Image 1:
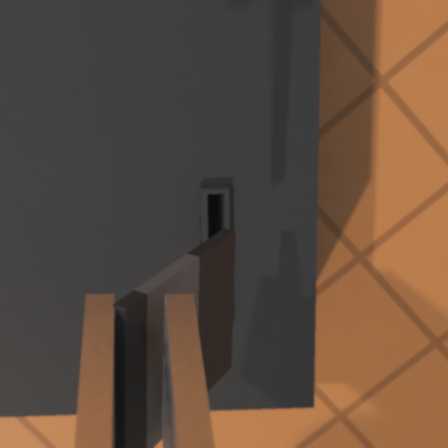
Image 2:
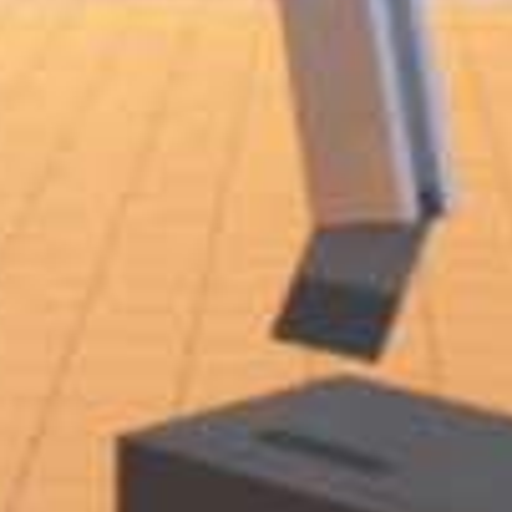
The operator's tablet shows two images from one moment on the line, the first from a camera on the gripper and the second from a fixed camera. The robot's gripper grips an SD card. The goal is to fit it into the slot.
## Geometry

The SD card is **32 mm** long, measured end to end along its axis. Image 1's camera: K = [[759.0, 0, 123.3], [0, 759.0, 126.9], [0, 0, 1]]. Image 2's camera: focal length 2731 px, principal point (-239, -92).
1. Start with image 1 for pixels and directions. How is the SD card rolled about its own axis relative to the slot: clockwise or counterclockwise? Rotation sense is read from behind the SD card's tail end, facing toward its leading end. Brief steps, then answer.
Across its leading end, its midline runs from (222, 297) to (234, 300)
Matched to the slot, that would run from (222, 297) to (234, 299)
So it's rolled about 2° clockwise
Answer: clockwise
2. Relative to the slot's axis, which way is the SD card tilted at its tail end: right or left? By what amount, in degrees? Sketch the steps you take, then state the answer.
Leading end at (228, 298)
30 mm back along its center line: (127, 385)
If it were straight, that would be at (258, 404)
The difference has a component of 123.1 px left
At about 7.81 px/mm, that's 123.1 / 7.81 = 15.8 mm
Its tail end leans asin(15.8 / 30) = 32° that way, so its leading end points right
Answer: left, 32 degrees
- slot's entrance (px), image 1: (216, 258)
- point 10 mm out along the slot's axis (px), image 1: (223, 281)
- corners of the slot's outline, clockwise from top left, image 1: (207, 194), (224, 193), (225, 320), (209, 321)
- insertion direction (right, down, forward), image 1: [0.01, -0.22, 0.98]
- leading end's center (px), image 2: (321, 351)
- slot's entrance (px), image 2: (322, 445)
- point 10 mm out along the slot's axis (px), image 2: (322, 389)
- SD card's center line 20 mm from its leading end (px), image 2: (363, 247)
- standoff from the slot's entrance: 16.8 mm
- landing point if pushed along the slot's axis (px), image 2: (322, 445)
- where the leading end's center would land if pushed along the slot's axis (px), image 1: (216, 258)
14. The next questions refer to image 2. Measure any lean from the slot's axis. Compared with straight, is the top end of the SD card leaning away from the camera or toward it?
Away
